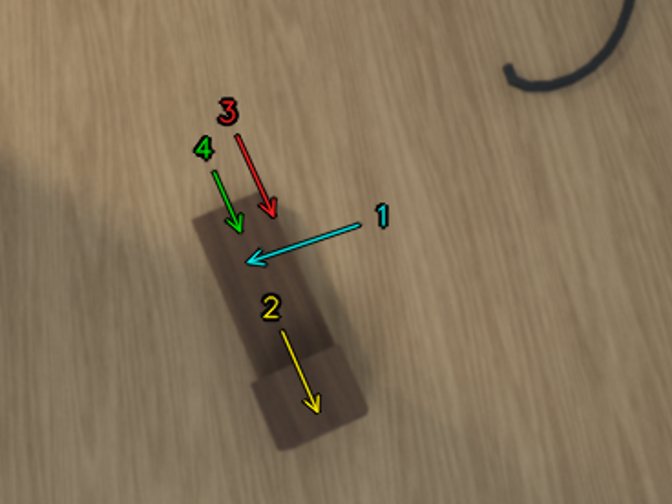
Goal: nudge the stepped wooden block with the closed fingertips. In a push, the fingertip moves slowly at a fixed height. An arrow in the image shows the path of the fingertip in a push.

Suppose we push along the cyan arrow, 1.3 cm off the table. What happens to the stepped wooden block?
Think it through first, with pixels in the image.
The push goes from (358, 225) to (248, 262).
In the image, it goes mostly left.
The center of mass is at (289, 344).
The push's line passes above the center of mass.
Pushing left, above the center of mass, turns it counterclockwise.
Answer: It slides, and turns counterclockwise by about 25° (seen from above).
